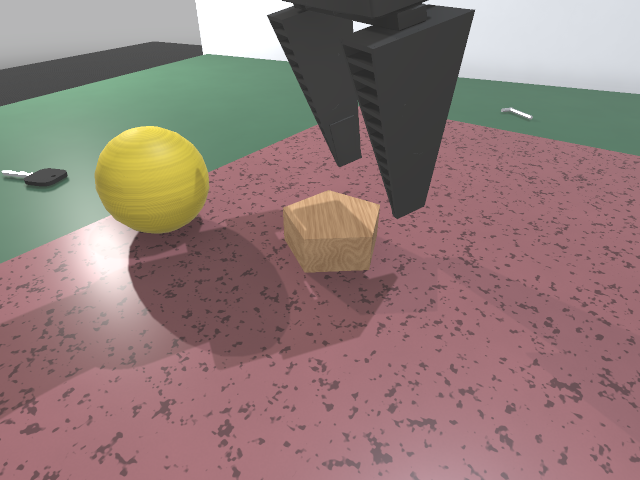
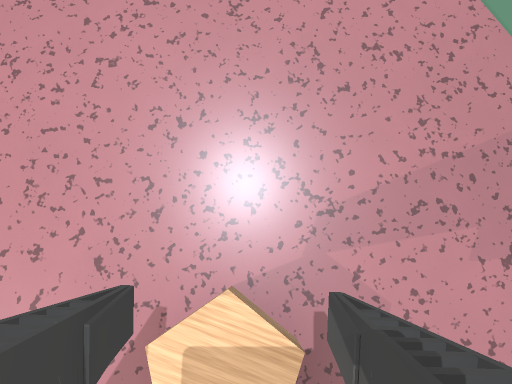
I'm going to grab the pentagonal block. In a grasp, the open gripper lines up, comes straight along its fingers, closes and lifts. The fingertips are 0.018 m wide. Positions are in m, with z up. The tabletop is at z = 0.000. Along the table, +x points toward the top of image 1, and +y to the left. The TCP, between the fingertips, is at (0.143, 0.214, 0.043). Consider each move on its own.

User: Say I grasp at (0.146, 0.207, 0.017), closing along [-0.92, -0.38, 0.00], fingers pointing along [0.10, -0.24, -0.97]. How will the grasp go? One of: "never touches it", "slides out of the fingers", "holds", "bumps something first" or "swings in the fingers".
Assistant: slides out of the fingers

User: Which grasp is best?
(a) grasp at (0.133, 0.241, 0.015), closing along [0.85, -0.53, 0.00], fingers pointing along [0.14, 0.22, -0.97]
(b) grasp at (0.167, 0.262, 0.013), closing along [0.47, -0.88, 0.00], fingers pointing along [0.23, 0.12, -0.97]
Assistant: (a)

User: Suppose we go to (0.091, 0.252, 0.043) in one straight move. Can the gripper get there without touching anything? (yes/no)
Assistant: yes

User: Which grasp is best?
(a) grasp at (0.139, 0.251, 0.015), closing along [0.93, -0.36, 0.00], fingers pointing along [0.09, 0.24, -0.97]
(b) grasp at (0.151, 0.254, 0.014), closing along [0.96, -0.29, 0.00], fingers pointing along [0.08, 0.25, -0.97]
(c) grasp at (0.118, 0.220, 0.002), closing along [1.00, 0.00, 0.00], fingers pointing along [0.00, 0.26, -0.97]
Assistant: (a)

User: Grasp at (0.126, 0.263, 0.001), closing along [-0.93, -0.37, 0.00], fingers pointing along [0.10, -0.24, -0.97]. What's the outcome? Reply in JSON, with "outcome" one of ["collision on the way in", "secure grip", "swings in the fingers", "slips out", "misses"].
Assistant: {"outcome": "collision on the way in"}
